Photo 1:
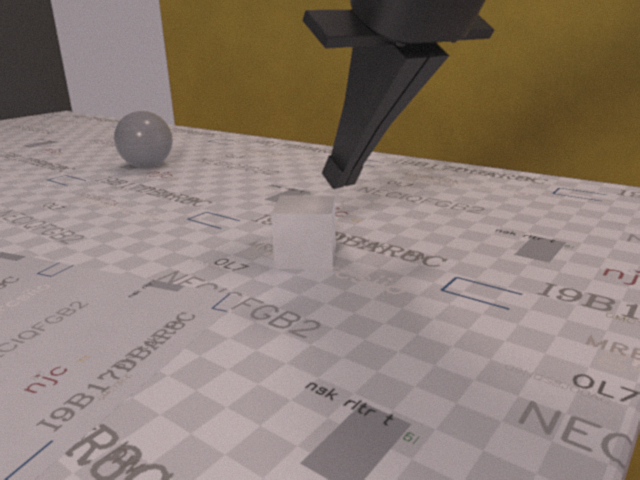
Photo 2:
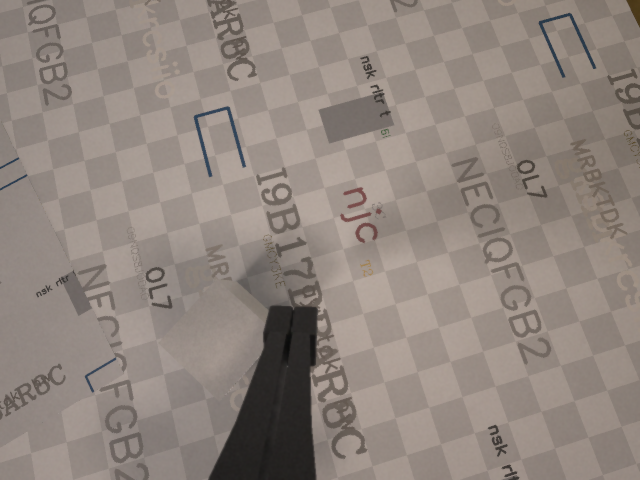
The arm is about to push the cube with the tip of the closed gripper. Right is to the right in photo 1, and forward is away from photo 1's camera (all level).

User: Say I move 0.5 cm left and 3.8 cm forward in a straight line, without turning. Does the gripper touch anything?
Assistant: No.
